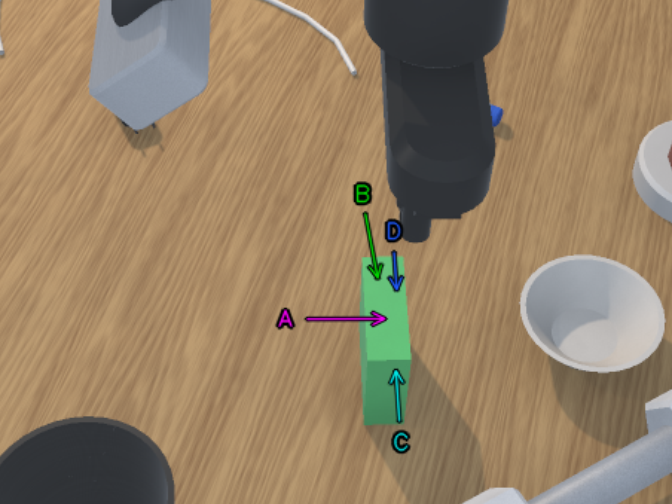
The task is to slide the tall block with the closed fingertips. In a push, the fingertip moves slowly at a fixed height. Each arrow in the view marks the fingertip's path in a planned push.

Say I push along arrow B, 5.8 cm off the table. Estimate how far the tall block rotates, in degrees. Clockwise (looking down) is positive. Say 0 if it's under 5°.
0
